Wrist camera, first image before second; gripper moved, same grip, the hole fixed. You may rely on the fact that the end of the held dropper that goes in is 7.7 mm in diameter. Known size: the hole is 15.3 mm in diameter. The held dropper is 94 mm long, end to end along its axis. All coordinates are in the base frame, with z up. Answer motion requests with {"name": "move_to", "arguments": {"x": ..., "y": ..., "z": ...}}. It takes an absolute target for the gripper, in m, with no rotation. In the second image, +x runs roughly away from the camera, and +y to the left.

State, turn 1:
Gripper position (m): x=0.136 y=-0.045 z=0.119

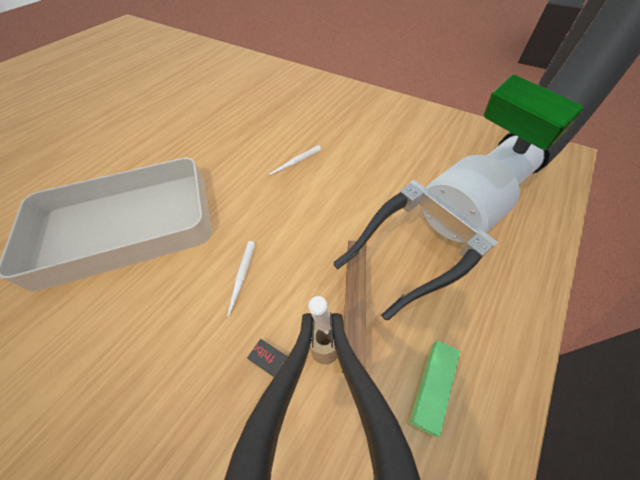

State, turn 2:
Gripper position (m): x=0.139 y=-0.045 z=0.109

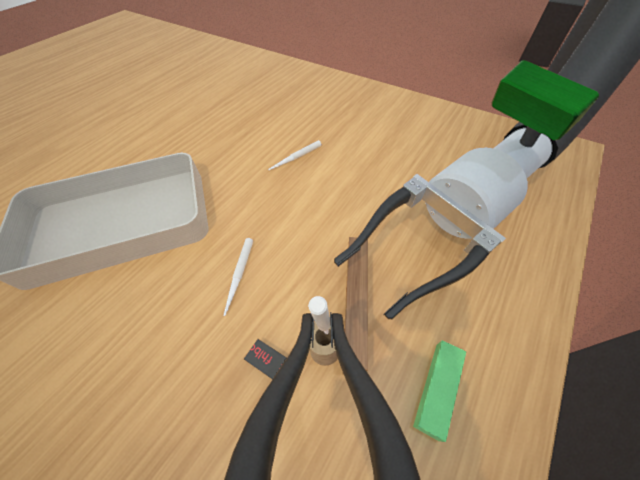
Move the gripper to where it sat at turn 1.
{"name": "move_to", "arguments": {"x": 0.136, "y": -0.045, "z": 0.119}}
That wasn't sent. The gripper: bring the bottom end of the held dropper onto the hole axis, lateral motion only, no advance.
{"name": "move_to", "arguments": {"x": 0.139, "y": -0.042, "z": 0.109}}
